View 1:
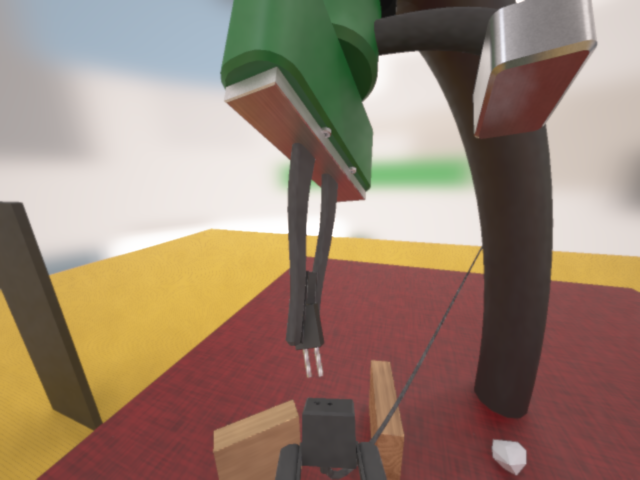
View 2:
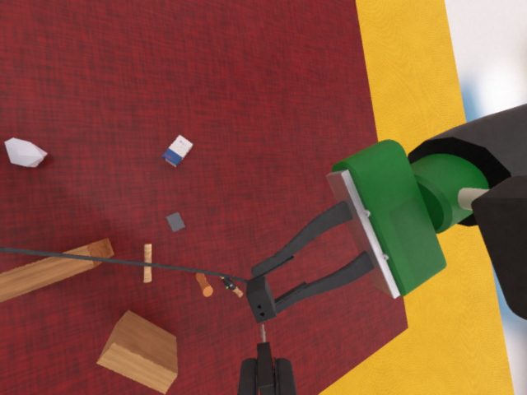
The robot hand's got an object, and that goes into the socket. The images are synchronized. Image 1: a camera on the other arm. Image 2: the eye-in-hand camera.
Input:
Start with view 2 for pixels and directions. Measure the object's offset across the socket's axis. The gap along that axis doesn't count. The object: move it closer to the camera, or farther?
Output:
Closer
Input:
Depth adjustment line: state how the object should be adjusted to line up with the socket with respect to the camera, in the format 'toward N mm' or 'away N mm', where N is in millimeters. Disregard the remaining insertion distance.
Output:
toward 3.4 mm
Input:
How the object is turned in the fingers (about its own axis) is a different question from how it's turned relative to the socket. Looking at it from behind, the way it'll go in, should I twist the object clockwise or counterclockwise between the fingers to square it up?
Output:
clockwise
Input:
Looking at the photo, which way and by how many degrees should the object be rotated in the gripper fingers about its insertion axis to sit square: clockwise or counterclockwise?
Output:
clockwise, 9°
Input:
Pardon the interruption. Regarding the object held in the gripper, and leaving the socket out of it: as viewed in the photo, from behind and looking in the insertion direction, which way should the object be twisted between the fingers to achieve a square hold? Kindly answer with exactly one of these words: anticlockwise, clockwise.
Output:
clockwise
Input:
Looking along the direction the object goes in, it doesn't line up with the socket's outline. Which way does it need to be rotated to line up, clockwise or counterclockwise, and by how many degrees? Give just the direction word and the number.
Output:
counterclockwise 12
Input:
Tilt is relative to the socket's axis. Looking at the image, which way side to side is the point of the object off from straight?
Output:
Left
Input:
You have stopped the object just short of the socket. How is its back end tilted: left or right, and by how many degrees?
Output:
Right, 3°
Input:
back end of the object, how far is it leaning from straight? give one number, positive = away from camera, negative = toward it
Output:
+10°
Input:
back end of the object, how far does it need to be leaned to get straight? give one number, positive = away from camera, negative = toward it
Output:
-10°
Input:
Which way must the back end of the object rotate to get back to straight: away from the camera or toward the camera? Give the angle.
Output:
Toward the camera, 10°
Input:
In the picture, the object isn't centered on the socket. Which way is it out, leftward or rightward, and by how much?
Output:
Rightward, 0.9 mm
